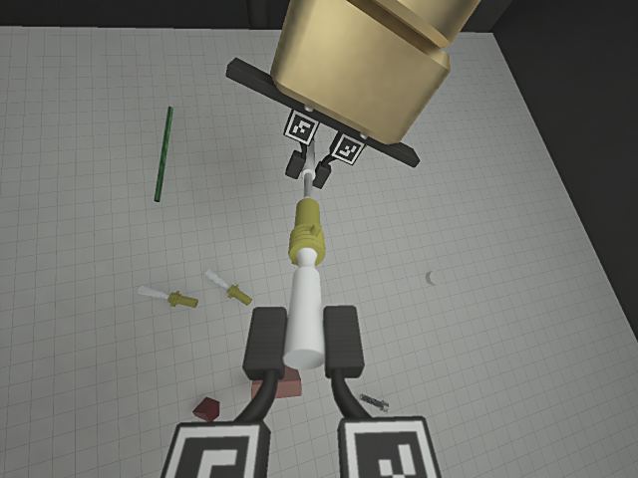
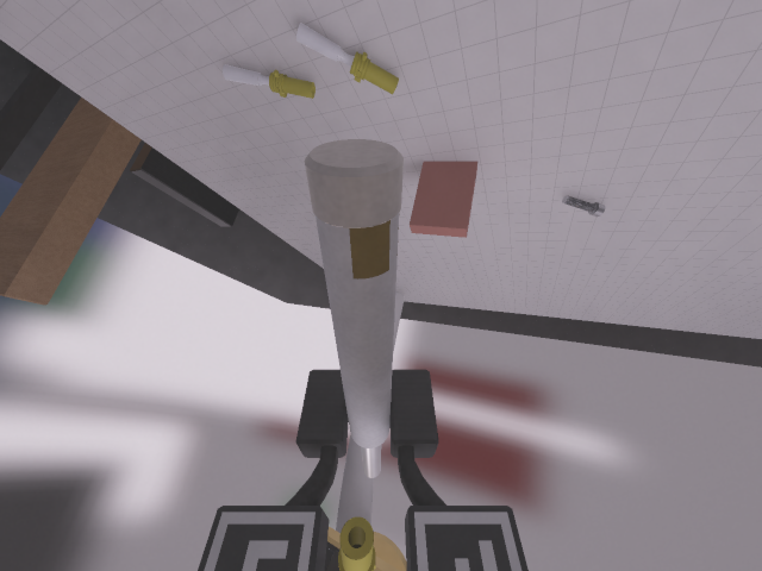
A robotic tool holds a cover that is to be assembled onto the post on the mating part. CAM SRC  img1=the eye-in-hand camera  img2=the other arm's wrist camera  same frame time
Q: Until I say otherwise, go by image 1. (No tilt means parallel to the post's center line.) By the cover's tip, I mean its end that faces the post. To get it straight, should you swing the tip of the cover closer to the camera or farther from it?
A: closer
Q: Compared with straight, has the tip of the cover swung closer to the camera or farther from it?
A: farther
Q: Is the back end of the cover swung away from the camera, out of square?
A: No
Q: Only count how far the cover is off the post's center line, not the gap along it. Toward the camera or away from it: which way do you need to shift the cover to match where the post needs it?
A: Away
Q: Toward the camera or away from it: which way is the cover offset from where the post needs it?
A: Toward
